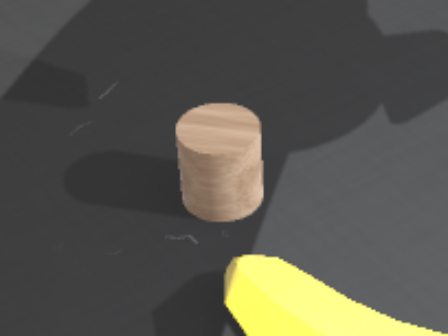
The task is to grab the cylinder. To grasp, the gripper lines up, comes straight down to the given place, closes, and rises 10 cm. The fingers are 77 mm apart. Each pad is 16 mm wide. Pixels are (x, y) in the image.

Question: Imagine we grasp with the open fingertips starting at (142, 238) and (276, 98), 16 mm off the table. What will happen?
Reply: It's held firmly, and lifts cleanly.
